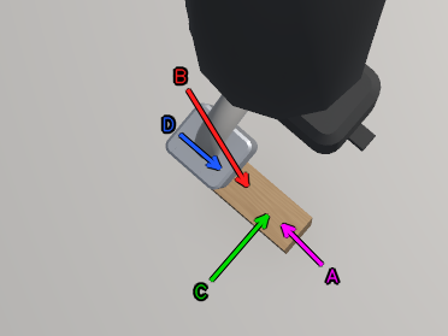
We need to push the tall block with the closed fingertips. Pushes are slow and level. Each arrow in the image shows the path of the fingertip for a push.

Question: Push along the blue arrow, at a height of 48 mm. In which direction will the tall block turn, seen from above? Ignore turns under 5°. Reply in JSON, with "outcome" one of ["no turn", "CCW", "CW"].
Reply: {"outcome": "no turn"}
